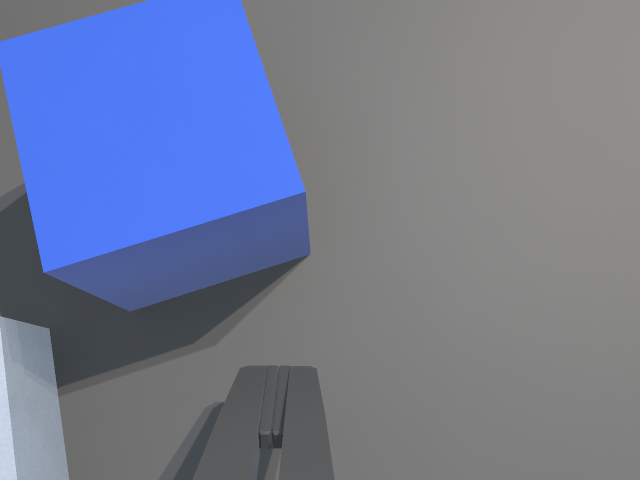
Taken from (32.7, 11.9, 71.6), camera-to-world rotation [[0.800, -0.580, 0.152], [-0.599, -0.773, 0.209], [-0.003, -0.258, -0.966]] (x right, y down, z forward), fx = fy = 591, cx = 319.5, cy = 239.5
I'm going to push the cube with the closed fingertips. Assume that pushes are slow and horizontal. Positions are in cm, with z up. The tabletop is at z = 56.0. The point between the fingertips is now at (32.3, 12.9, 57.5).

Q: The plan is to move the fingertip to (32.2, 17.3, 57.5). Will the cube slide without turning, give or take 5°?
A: No

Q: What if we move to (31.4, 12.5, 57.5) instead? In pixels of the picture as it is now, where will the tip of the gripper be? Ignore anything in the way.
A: (260, 412)

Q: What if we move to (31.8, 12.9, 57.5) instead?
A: (261, 385)
